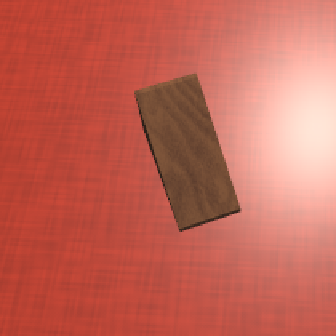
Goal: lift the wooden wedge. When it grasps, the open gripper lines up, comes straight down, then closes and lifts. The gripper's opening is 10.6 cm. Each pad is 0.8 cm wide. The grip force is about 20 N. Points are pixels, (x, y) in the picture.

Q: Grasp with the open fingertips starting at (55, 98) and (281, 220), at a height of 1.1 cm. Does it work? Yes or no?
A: No
